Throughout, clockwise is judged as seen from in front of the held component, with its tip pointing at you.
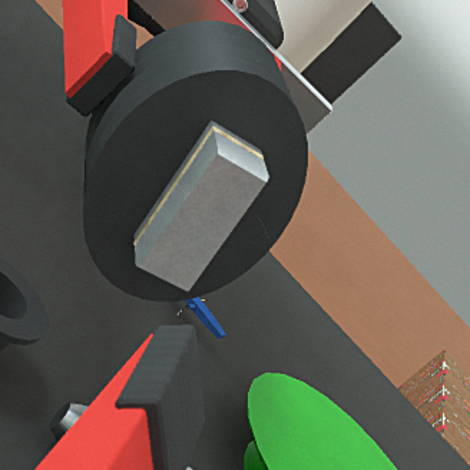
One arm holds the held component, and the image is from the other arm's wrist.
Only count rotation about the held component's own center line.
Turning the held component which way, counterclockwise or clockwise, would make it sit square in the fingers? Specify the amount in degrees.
11° clockwise
